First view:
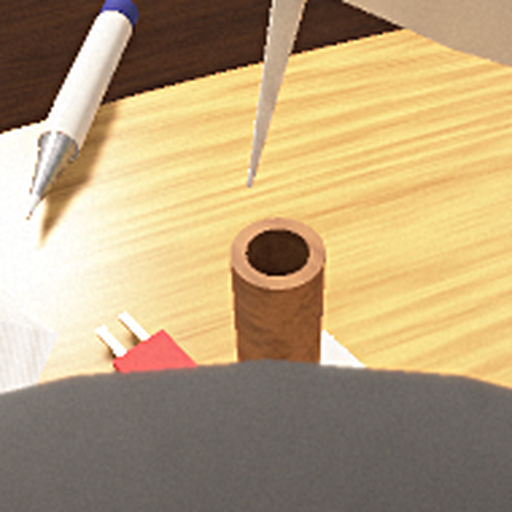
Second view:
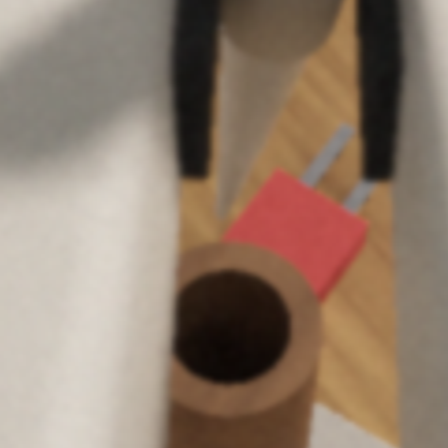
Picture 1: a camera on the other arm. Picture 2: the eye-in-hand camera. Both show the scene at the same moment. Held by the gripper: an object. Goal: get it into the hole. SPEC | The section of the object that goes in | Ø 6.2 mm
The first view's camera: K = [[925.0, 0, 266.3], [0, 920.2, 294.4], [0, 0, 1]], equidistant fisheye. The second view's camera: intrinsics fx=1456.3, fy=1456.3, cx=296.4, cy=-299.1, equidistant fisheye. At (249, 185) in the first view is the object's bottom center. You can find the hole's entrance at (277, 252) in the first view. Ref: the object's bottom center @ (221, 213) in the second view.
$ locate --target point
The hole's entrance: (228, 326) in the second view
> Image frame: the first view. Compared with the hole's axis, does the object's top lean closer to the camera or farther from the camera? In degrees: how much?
2° farther
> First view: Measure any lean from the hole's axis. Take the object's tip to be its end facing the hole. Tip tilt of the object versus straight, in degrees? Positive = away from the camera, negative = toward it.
-2°
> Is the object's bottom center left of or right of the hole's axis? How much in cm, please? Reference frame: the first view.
0.51 cm left
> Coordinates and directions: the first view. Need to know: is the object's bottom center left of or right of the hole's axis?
Left
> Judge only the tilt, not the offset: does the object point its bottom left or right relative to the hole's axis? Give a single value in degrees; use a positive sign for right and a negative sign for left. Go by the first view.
-10
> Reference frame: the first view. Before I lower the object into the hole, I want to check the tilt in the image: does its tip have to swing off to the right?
Yes
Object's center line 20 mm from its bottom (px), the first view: (267, 101)
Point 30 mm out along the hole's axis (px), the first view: (276, 140)
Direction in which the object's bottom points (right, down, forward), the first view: [-0.16, 0.65, 0.74]
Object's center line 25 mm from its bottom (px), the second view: (242, 137)
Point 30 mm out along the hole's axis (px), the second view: (222, 213)
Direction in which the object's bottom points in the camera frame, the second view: [-0.11, 0.56, 0.82]
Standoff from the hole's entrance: 1.78 cm
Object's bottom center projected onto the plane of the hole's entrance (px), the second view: (225, 279)
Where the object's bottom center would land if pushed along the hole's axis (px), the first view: (252, 248)
